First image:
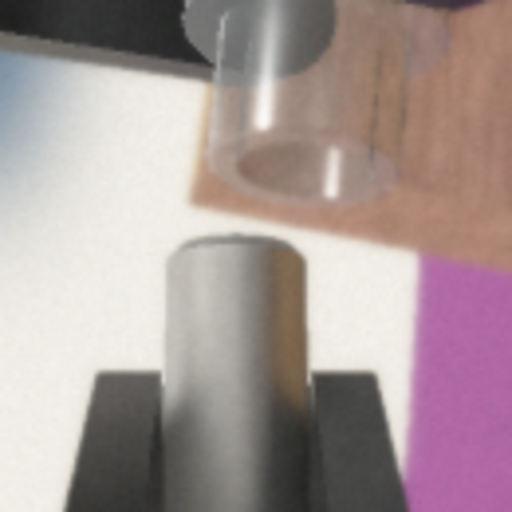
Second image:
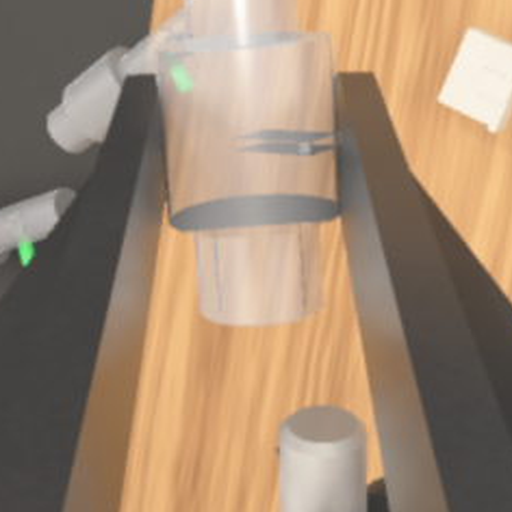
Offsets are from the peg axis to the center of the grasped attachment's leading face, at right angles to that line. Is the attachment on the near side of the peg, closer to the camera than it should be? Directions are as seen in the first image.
No
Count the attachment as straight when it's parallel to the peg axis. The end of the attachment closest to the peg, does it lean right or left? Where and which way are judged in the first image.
It leans left.
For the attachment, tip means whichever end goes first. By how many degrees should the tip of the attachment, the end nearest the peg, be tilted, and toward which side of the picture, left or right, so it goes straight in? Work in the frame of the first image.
4.9° to the right
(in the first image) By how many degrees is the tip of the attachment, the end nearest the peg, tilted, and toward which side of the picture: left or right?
4.9° to the left
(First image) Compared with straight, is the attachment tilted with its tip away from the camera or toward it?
It's tilted with its tip toward the camera.
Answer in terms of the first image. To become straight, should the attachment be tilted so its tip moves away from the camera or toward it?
It should be tilted so its tip moves away from the camera.
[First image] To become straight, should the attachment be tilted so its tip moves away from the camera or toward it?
It should be tilted so its tip moves away from the camera.
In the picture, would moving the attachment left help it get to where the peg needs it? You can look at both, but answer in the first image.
Yes
